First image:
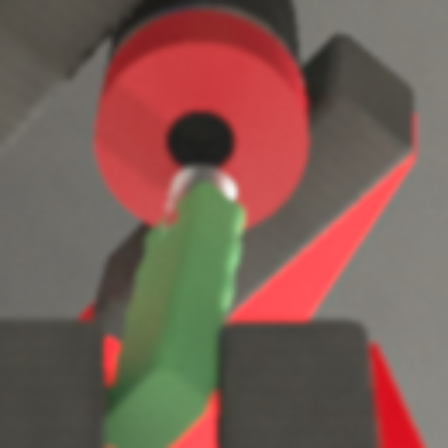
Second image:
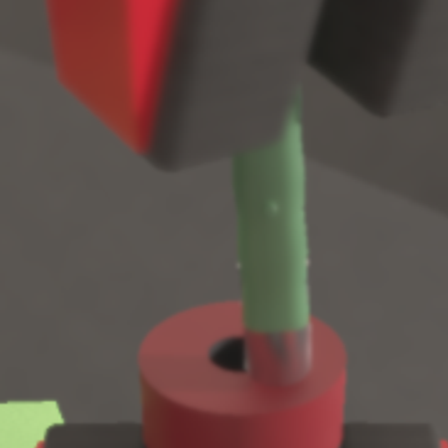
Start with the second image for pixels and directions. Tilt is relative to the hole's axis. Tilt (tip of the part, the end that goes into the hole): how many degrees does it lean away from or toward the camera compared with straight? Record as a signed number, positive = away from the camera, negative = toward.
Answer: 3°
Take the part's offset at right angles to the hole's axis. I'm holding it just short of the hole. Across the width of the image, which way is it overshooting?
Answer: To the right.
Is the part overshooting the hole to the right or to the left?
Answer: right
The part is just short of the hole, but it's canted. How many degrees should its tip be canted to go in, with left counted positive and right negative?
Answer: +3°
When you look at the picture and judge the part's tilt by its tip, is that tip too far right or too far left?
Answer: The tip is too far right.
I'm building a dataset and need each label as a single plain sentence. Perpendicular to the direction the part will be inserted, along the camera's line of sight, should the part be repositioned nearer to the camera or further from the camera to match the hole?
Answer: It should be repositioned further from the camera.
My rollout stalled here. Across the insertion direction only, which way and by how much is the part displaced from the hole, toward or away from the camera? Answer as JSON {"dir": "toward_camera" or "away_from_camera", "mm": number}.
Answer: {"dir": "toward_camera", "mm": 3}
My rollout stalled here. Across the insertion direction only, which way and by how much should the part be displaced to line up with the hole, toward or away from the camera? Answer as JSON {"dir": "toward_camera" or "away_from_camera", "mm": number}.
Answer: {"dir": "away_from_camera", "mm": 3}
